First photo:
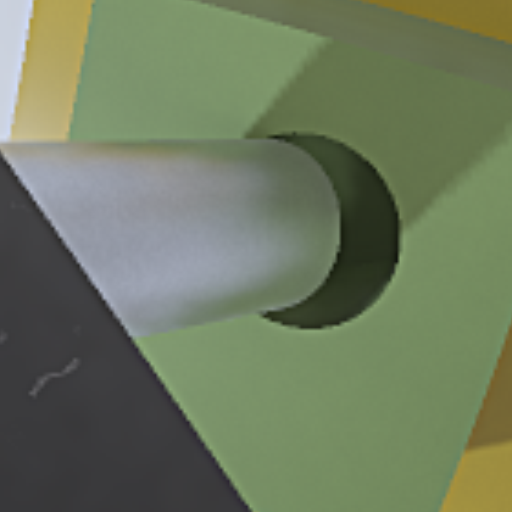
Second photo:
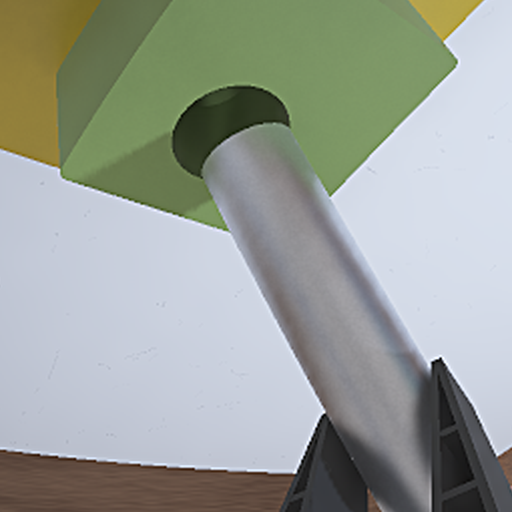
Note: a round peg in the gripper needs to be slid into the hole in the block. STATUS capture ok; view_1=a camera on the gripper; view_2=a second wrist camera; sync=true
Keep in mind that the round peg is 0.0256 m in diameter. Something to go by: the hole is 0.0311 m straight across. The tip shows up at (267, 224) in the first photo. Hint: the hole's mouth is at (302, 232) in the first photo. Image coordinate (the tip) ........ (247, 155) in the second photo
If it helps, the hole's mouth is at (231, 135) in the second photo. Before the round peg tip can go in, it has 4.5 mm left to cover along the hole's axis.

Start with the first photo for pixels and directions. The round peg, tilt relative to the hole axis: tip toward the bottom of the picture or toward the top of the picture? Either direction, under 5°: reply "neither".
Down
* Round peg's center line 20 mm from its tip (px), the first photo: (189, 232)
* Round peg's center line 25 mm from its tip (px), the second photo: (291, 236)
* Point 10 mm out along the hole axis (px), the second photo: (240, 160)
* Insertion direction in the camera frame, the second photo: [-0.36, -0.74, 0.57]
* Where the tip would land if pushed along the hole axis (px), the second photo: (243, 144)
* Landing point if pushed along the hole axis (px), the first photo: (275, 216)
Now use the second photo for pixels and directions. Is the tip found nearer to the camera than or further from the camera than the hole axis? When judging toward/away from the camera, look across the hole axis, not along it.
Further
